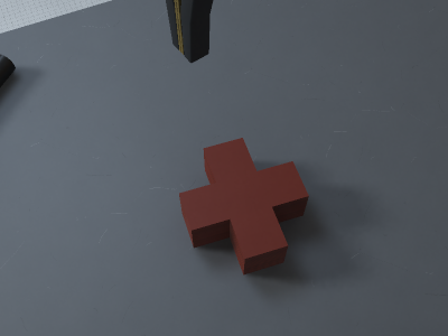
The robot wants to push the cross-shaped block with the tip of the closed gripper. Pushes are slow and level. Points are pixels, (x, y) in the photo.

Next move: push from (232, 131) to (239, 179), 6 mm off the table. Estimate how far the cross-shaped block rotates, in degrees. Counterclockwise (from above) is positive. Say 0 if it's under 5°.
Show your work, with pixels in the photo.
In the photo, it goes mostly down.
The center of mass is at (243, 204). Projected to the push's height, it's at (242, 210).
The push's line passes through the center of mass.
Pushing down, through the center of mass, slides it with almost no turn.
Answer: 0
